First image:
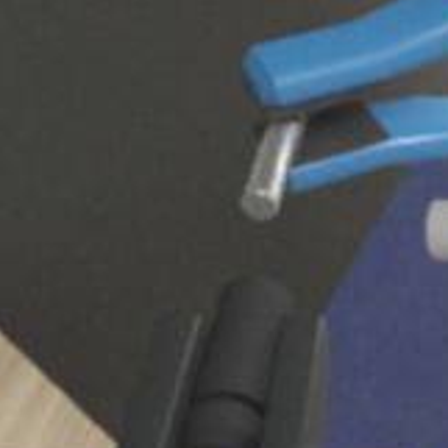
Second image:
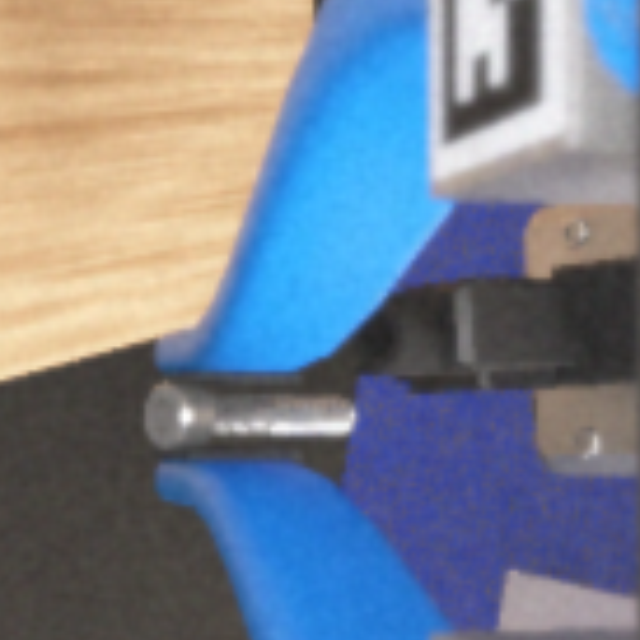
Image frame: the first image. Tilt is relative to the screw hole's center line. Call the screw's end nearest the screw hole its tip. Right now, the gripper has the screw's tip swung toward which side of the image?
Left
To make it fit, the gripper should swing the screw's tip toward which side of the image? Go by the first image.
Right
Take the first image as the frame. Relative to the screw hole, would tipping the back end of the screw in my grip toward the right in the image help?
No
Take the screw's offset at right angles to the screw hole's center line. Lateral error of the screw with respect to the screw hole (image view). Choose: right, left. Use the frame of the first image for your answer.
Left
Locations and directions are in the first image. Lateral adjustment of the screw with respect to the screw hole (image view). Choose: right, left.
Right
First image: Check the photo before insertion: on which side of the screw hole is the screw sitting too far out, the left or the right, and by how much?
The left, 3 mm
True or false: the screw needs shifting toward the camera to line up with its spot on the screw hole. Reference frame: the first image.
False
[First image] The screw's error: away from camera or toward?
Toward the camera.
